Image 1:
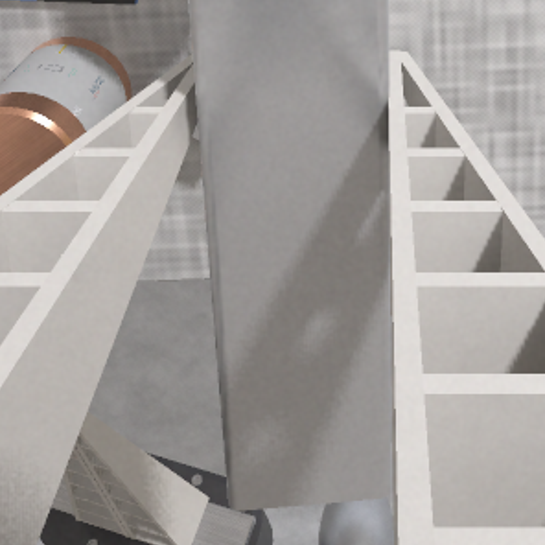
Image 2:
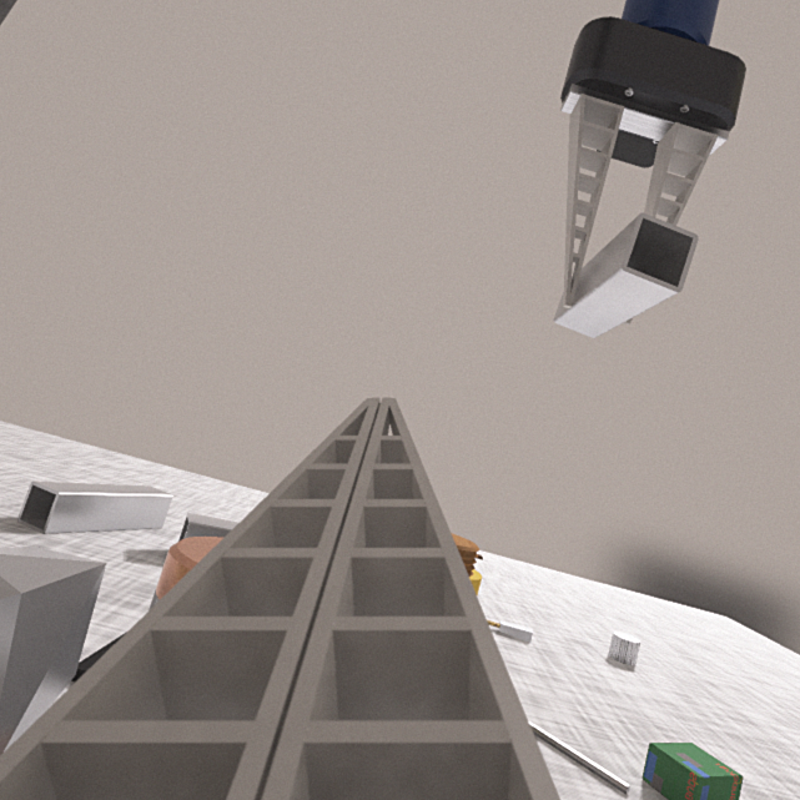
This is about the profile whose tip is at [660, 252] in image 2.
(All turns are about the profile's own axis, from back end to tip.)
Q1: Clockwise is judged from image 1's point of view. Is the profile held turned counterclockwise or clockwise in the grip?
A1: Counterclockwise
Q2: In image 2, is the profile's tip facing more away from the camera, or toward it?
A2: Toward
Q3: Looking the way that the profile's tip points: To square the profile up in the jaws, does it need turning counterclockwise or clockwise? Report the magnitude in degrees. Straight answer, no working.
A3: Clockwise, 5.4 degrees
